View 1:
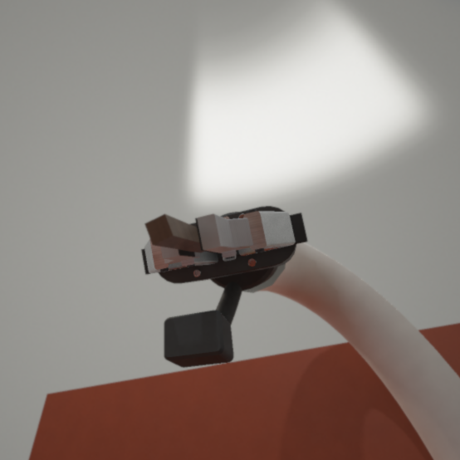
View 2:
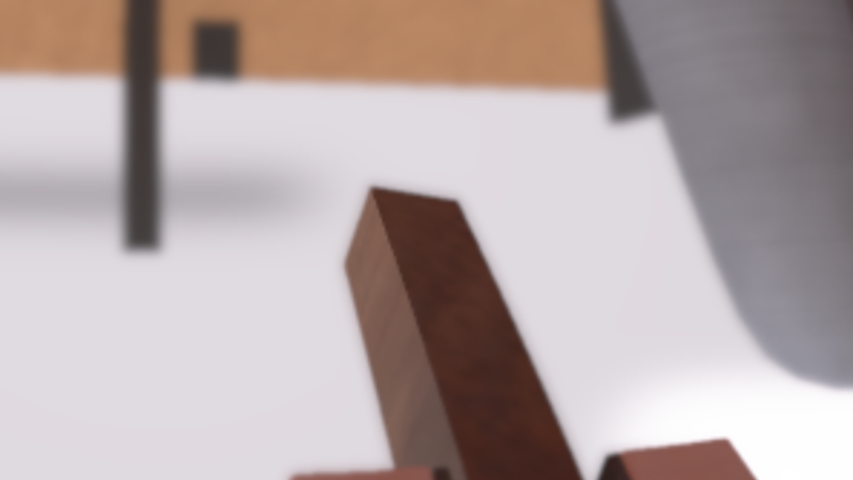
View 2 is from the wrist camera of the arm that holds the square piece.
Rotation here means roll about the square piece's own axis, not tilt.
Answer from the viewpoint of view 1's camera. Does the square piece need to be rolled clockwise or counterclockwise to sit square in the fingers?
Clockwise
